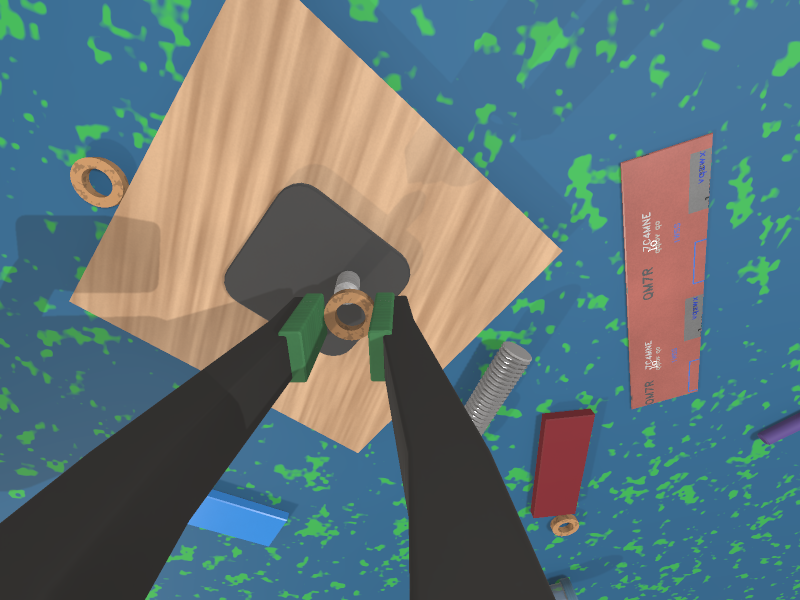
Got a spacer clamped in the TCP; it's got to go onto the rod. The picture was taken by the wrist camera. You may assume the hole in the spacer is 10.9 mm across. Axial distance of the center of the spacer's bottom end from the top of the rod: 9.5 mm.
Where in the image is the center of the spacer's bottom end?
(351,312)
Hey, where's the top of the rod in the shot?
(346,295)
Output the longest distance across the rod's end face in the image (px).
15 px
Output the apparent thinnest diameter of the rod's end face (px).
13 px
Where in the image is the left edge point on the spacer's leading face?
(326,307)
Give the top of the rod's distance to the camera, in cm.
14.2 cm
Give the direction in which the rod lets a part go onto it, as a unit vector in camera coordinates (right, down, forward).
[-0.06, -0.42, 0.90]
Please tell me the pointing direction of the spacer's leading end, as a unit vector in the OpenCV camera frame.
[0.01, -0.37, 0.93]
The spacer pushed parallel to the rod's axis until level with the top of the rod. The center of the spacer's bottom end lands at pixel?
(353,301)
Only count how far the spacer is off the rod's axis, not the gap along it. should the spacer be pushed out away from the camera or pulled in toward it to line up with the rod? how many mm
pulled in toward the camera, 2 mm
